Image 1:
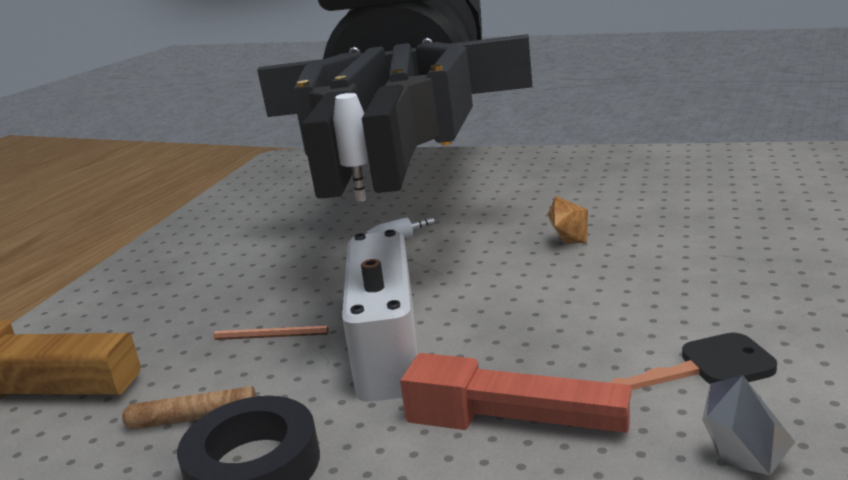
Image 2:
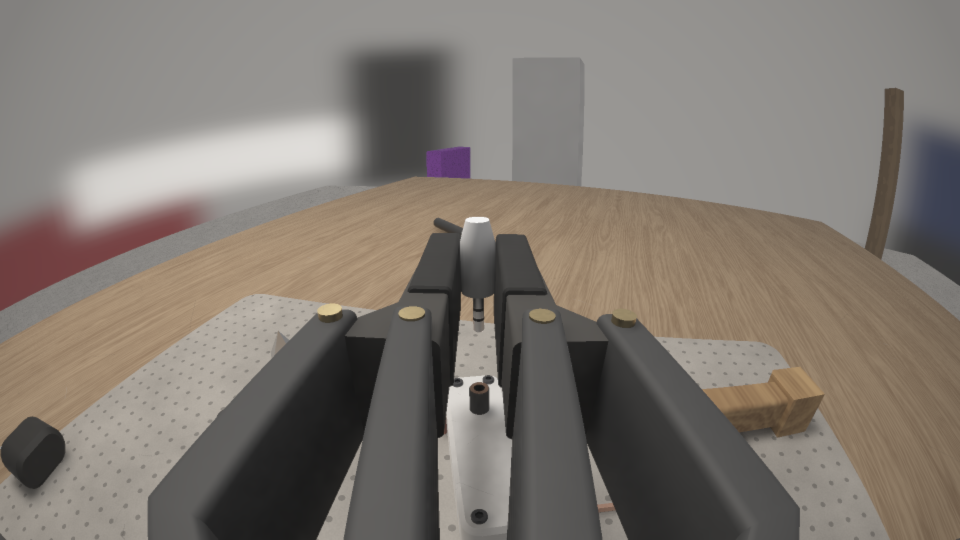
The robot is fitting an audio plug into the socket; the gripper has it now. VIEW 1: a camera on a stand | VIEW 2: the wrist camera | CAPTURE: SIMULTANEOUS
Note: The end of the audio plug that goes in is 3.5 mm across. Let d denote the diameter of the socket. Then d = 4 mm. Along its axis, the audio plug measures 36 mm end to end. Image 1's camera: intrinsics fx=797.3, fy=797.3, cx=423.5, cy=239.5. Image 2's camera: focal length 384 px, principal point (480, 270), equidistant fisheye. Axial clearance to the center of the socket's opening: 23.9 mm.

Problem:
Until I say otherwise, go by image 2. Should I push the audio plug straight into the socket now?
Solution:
Yes. It's lined up and straight, so push it straight in.
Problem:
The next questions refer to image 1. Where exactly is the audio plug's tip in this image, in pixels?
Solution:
(361, 200)
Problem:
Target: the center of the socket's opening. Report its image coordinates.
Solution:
(370, 263)
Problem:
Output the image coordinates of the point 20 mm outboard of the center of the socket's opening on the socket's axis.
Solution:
(362, 211)
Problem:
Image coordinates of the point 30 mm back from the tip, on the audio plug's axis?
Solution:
(348, 115)
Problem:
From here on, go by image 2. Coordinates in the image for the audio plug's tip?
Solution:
(478, 330)
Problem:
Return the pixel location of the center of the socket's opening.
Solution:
(479, 387)
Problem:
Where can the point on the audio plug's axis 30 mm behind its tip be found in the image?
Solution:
(477, 240)
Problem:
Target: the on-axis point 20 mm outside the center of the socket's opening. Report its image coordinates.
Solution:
(478, 340)
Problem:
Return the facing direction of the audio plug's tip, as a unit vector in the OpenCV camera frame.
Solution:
[0.01, 0.93, 0.37]
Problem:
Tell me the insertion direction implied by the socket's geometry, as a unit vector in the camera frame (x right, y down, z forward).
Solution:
[0.01, 0.93, 0.37]
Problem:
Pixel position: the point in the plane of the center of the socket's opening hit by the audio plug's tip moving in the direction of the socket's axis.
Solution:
(479, 388)
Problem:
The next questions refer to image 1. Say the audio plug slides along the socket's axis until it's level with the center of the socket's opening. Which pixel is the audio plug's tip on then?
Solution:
(370, 263)
